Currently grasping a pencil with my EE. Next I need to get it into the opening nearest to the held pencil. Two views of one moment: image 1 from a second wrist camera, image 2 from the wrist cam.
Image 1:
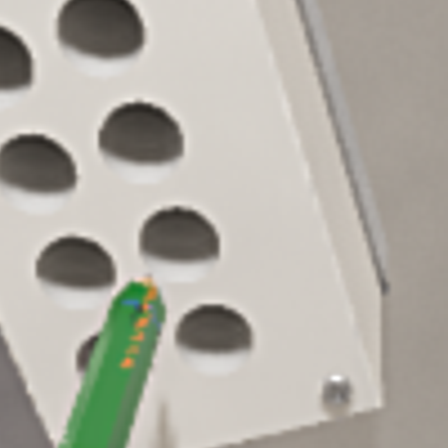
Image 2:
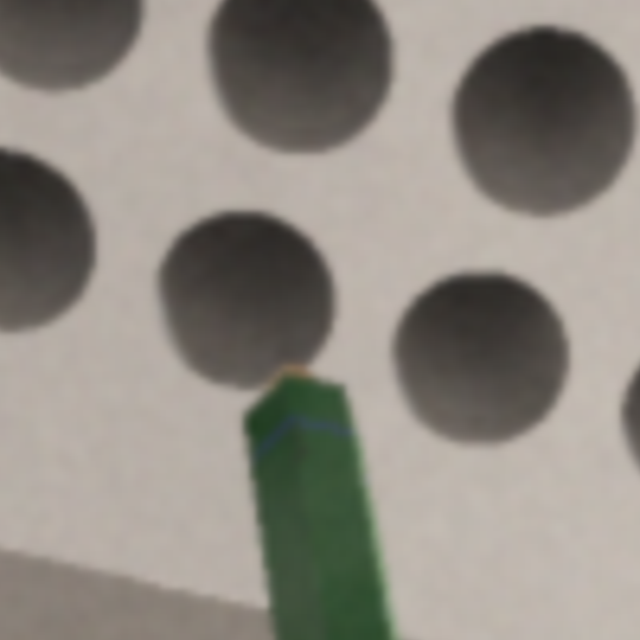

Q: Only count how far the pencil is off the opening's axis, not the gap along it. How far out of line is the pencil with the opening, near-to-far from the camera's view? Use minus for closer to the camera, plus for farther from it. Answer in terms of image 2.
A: -1.7 mm

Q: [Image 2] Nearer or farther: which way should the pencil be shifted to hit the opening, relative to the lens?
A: Farther

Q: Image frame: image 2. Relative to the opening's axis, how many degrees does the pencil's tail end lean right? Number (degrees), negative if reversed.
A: 5

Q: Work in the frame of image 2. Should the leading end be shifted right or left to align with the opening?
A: Left

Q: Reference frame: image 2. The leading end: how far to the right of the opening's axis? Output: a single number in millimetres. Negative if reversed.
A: 2.9
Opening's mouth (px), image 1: (179, 245)
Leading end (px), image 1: (149, 277)
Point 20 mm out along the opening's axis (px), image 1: (167, 316)
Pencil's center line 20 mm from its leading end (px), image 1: (127, 344)
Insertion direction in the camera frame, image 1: [0.04, -0.65, 0.76]
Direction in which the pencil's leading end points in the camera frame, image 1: [0.08, -0.60, 0.80]
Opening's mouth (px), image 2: (245, 301)
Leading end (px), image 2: (291, 366)
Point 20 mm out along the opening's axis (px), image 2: (239, 441)
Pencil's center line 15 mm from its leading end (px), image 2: (310, 477)
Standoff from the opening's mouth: 13.0 mm
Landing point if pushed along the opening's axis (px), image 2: (293, 277)
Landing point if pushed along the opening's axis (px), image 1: (157, 233)

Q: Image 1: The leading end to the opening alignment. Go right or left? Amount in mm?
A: 3.2 mm right

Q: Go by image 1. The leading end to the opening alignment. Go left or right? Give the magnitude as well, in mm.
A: 3.2 mm right
